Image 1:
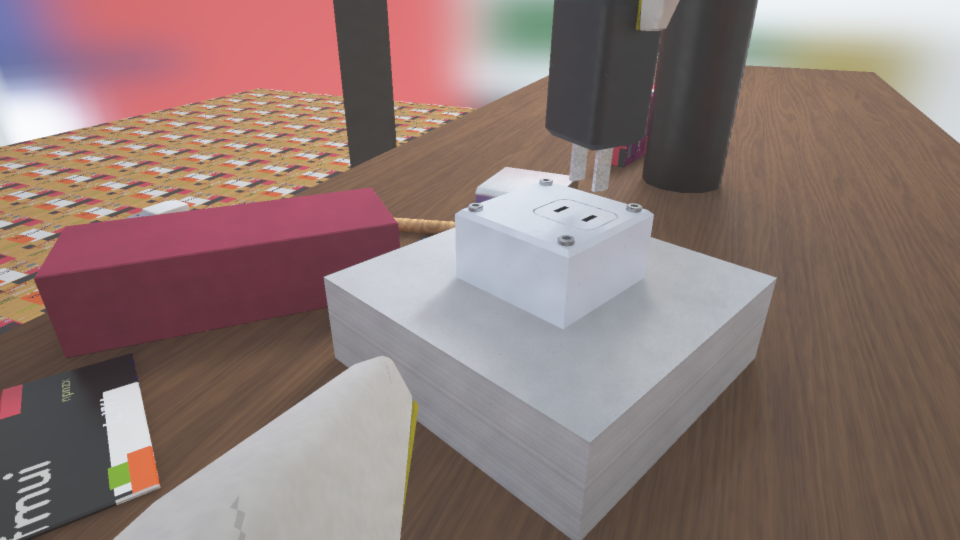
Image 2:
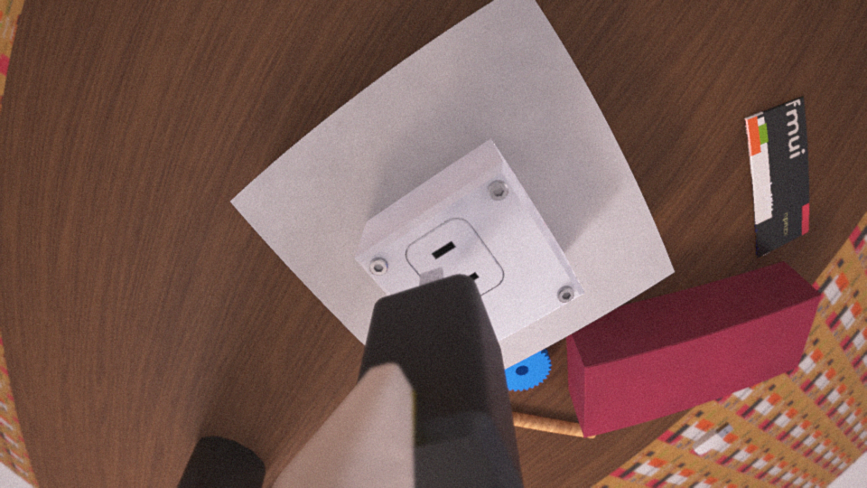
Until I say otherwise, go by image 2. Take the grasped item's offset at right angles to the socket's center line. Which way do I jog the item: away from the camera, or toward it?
toward
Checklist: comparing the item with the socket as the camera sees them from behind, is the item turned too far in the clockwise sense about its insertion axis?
Yes
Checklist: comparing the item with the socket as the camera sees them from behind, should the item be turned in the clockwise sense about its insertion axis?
No
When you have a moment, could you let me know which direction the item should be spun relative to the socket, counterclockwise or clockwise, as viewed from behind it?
Counterclockwise
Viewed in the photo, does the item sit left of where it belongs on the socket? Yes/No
Yes
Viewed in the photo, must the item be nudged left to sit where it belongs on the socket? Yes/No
No
